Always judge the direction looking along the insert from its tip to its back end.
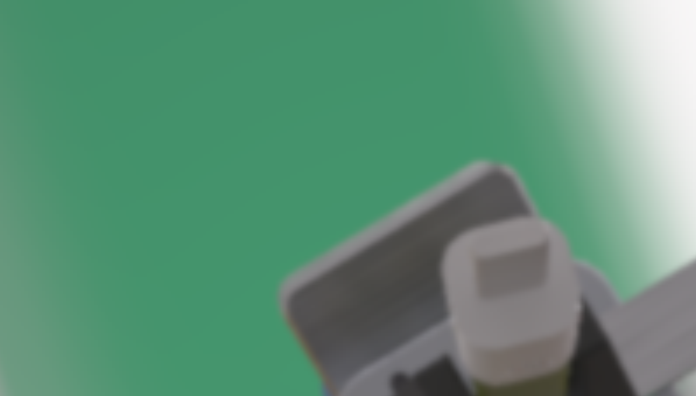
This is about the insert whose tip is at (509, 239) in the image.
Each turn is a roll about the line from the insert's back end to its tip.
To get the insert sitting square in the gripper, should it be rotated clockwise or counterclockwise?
counterclockwise

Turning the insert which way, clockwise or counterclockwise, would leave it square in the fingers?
counterclockwise
